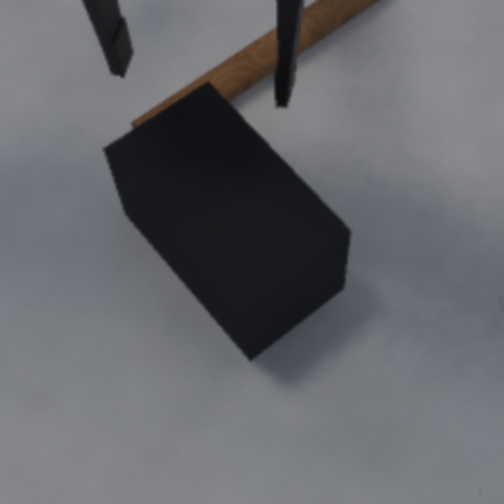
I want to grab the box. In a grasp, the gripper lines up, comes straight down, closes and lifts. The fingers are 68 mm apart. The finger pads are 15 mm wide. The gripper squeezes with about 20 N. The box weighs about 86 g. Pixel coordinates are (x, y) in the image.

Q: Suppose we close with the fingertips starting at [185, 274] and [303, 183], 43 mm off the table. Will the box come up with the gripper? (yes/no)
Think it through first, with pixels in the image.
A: Way in: clear.
The fingers overlap it by 18 mm from their tips.
Width at the pads: 56 mm
Once gripped, the pads press on it head-on.
Weight: about 86 g
Center of mass: [229, 222], 13 mm horizontally from the middle of where it's gripped
The pads can hold that.
Answer: yes
